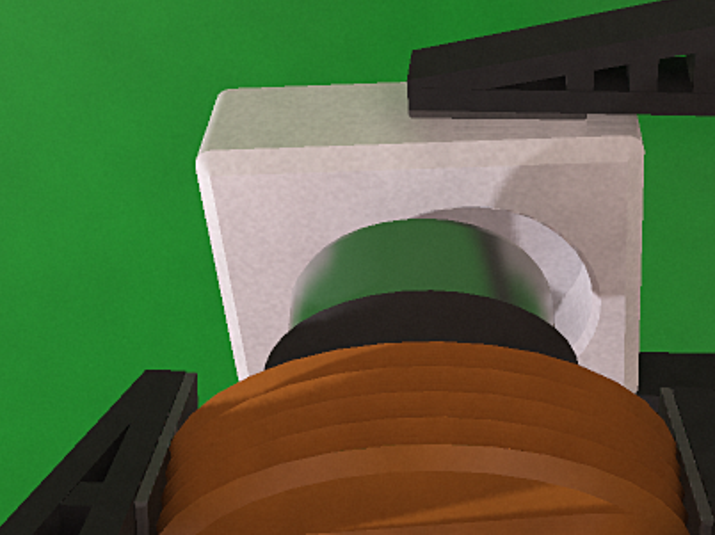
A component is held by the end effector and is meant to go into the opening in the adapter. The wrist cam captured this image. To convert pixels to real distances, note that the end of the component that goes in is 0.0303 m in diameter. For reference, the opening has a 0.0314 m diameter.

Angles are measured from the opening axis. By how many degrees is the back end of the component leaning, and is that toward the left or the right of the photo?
2.8°, toward the right.
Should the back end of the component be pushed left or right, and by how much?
Left, 2.8°
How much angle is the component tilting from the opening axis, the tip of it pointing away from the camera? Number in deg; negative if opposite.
-12.2
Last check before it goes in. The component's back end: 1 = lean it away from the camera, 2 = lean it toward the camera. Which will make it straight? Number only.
2
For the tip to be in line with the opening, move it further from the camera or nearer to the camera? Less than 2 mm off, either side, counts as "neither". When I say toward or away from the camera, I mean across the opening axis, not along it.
Further
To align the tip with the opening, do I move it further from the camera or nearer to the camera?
Further
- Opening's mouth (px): [472, 306]
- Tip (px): [421, 295]
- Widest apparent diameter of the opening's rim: 240 px
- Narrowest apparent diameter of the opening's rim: 179 px
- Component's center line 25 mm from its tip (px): [423, 504]
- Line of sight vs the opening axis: 43.7°
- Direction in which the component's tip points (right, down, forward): [-0.02, -0.66, 0.75]
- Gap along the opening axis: 10.8 mm
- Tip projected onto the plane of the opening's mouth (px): [424, 234]
